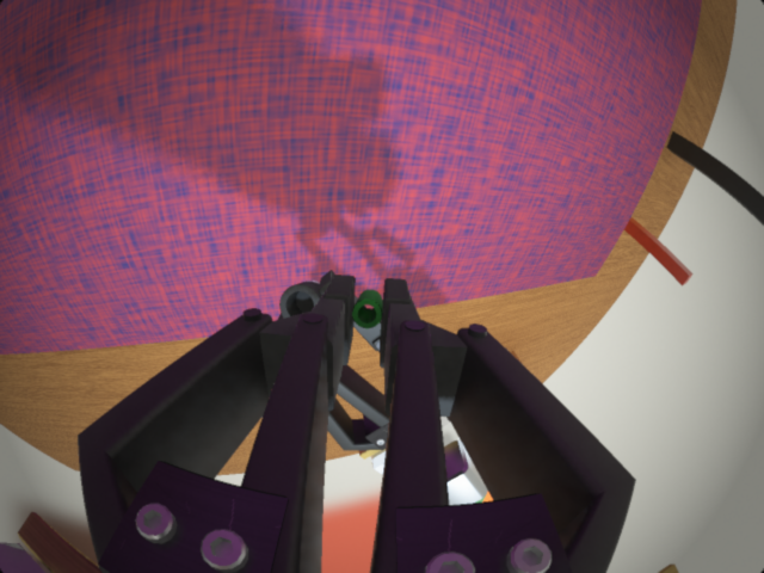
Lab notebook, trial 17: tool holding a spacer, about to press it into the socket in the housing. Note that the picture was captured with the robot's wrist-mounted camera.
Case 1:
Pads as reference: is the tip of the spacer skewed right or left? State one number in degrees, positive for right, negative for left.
1.0
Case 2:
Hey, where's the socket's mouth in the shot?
(299, 306)
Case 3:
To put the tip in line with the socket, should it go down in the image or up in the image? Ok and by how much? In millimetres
down, 3.0 mm
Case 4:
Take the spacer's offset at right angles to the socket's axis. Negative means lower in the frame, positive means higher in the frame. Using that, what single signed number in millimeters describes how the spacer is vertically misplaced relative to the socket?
+3.0 mm
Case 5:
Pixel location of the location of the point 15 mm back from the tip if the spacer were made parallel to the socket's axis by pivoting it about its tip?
(369, 307)
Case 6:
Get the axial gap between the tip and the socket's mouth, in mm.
4.9 mm
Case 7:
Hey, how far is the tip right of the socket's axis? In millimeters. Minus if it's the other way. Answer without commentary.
31.6
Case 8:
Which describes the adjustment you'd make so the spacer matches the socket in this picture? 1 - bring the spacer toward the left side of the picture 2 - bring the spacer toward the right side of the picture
1
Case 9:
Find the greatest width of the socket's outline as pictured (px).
30 px
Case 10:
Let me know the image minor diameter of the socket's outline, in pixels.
28 px
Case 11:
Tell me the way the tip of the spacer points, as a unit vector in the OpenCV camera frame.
[0.00, -0.12, 0.99]
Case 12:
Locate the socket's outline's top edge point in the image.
(299, 291)
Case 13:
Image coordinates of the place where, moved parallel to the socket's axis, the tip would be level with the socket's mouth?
(370, 299)
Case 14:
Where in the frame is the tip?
(370, 301)
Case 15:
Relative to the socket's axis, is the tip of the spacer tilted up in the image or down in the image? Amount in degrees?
up, 1.7°
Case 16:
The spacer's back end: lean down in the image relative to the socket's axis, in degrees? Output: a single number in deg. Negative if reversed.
1.7
